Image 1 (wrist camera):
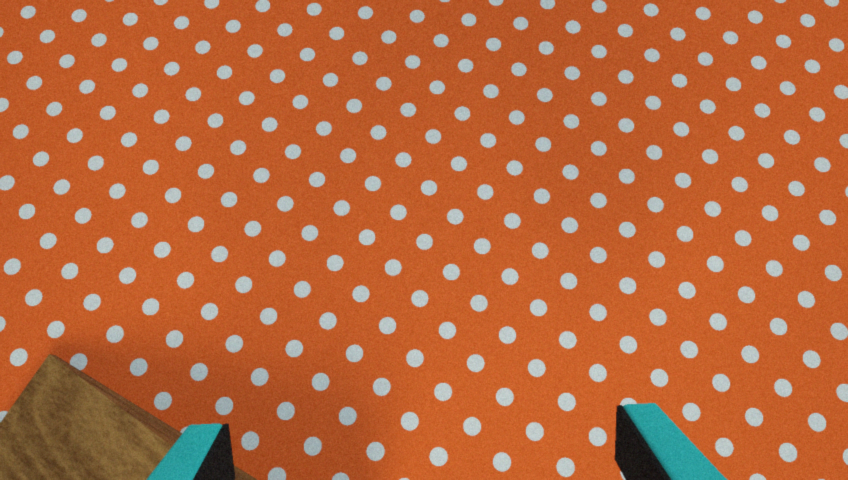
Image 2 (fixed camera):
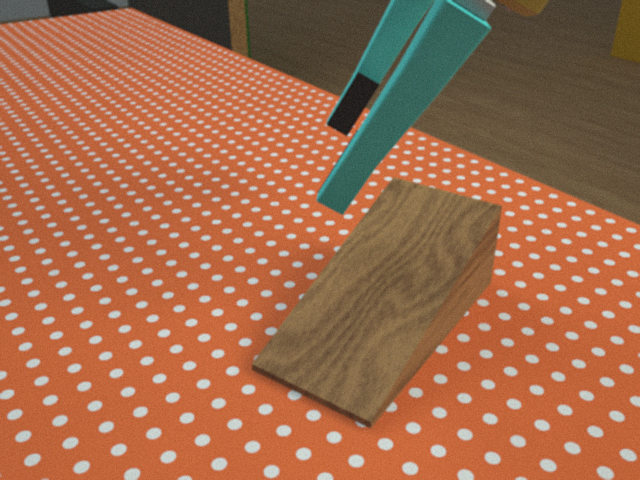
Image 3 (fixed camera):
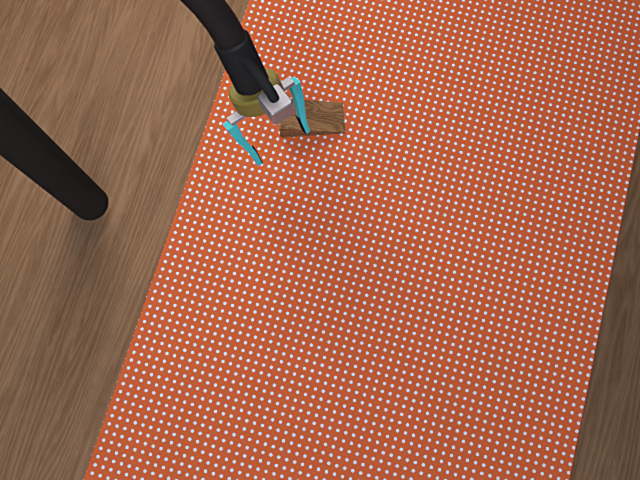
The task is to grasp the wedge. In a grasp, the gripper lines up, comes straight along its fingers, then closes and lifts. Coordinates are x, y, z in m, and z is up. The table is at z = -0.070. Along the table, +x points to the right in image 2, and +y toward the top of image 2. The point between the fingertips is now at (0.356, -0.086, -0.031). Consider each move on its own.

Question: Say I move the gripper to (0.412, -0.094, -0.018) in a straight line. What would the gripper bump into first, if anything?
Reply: Nothing

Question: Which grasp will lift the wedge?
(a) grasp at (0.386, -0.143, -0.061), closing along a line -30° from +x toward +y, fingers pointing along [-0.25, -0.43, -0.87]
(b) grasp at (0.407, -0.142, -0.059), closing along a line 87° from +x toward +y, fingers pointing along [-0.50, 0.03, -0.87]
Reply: (a)

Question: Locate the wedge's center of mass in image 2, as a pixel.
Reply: (401, 278)

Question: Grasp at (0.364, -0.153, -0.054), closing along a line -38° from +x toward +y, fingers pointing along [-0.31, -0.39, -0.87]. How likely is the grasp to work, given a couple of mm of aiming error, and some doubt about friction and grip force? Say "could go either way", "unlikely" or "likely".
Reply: likely

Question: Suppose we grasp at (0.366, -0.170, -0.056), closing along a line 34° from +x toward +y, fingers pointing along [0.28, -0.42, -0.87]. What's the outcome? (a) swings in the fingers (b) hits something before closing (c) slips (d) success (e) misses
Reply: b

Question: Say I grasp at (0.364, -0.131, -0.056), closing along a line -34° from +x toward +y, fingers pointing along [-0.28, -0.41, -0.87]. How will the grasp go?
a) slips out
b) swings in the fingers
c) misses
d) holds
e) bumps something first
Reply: e
